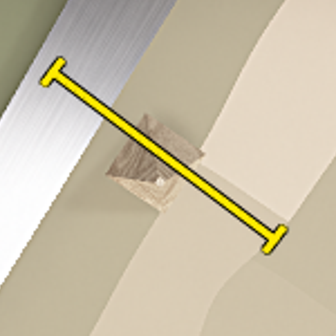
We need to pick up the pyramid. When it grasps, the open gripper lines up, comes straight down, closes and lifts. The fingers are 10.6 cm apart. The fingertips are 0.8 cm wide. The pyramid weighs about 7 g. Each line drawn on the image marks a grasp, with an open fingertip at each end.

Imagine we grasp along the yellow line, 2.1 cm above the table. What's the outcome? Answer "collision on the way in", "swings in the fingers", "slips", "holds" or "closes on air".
holds
